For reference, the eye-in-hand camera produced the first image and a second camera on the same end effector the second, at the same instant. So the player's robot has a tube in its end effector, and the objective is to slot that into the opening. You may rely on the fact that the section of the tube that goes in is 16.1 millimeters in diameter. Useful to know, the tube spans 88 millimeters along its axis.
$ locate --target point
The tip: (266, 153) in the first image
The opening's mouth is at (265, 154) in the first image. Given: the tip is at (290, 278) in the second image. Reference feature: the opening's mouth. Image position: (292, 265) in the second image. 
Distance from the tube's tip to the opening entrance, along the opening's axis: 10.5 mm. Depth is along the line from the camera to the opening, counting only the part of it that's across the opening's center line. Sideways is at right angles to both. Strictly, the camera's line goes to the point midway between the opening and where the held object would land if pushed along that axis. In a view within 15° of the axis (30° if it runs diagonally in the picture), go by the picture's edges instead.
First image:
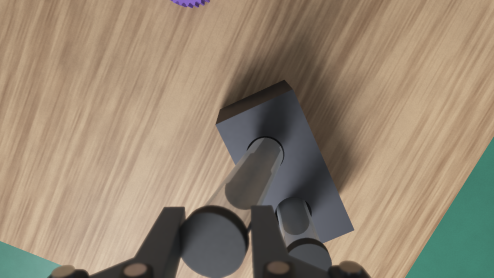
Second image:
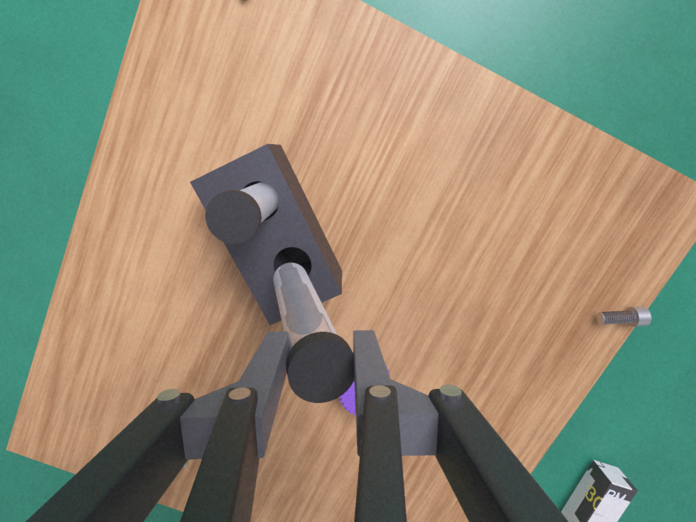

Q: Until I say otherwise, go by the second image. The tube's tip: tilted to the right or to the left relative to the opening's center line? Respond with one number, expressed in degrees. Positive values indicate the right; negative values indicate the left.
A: -12
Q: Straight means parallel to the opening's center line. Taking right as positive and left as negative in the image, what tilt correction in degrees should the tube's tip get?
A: 12°
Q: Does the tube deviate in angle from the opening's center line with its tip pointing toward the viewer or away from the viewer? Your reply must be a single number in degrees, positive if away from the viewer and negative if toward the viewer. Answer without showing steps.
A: 6
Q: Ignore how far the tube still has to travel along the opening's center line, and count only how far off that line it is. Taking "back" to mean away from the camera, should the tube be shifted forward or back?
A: forward
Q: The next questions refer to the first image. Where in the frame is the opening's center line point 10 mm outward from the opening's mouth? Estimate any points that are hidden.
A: (266, 160)
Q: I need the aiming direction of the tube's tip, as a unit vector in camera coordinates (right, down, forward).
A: [0.22, -0.24, 0.95]
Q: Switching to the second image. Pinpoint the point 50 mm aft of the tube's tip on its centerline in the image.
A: (304, 318)
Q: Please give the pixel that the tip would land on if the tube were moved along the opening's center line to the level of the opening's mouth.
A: (293, 272)
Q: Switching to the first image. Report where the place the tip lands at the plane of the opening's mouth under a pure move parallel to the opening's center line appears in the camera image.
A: (265, 147)
